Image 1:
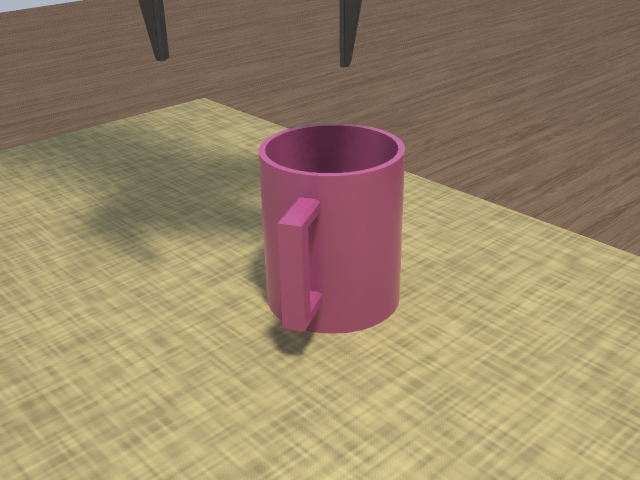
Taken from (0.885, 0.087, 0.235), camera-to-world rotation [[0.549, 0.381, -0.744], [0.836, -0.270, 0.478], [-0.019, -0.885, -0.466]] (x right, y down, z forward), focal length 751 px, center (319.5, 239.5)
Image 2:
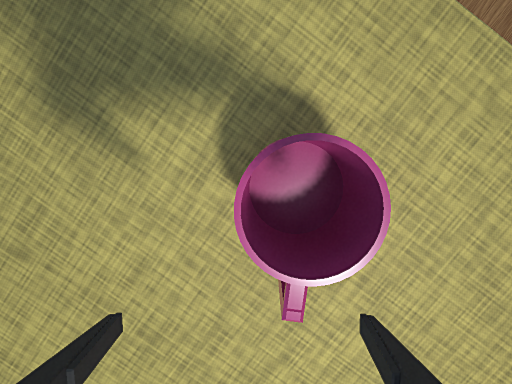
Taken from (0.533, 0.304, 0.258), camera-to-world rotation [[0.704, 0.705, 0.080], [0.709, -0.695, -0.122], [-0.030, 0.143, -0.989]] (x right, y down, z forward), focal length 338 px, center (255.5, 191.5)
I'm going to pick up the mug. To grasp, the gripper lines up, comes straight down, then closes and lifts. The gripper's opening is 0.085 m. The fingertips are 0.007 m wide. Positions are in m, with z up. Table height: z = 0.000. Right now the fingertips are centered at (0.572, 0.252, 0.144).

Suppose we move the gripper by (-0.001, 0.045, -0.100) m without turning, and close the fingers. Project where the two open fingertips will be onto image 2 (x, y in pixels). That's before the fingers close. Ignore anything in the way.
(234, 194) and (368, 193)

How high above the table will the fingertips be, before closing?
0.044 m

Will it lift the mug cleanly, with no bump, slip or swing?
Yes

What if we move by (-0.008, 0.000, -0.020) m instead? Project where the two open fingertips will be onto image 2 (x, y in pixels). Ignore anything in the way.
(128, 283) and (332, 284)
